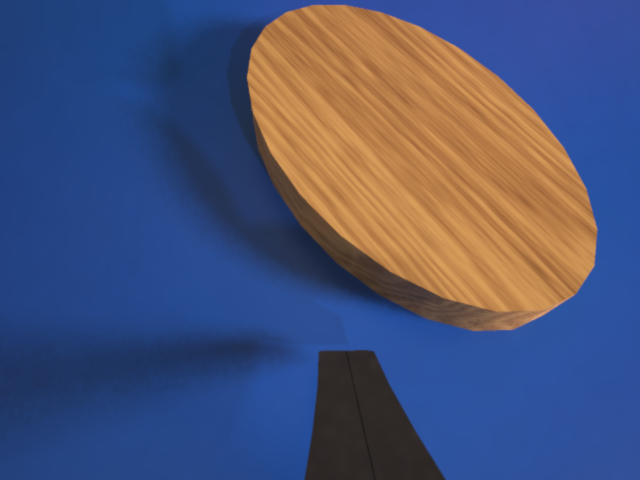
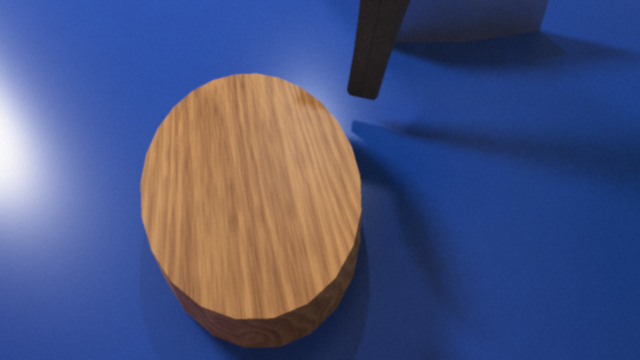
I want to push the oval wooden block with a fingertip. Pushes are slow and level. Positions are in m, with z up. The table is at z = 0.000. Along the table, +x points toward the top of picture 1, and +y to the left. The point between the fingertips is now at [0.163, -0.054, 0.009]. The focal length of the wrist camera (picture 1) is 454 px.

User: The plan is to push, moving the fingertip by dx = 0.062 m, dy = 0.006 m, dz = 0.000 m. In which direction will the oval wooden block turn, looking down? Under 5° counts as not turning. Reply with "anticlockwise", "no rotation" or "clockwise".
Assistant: clockwise
